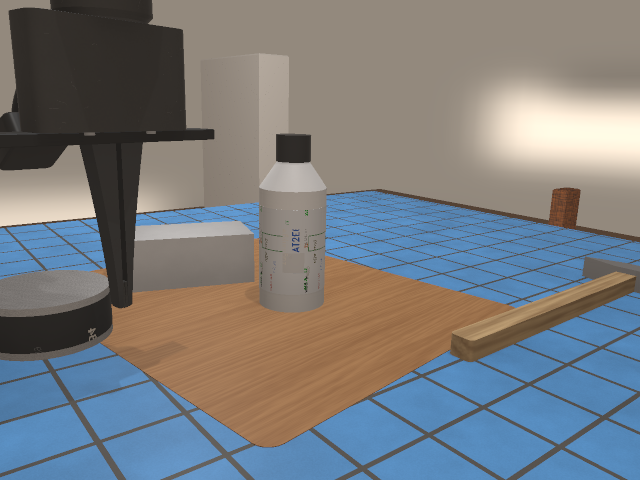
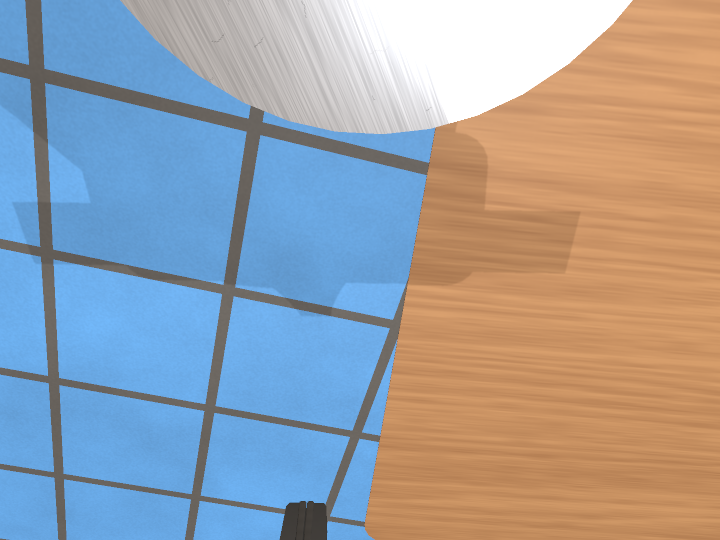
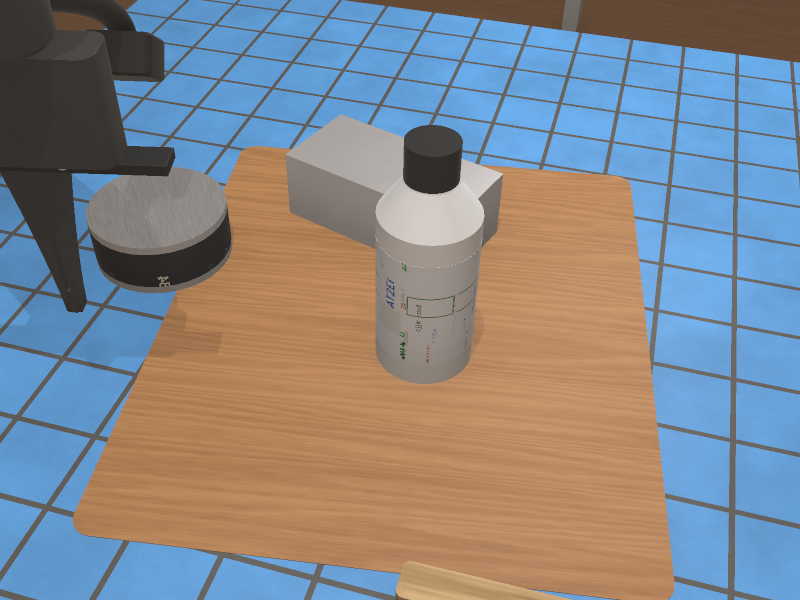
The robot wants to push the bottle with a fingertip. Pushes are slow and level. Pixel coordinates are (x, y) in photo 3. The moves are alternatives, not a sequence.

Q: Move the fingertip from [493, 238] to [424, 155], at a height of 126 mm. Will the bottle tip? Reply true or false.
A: true

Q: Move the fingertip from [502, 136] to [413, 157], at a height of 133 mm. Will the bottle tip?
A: Yes
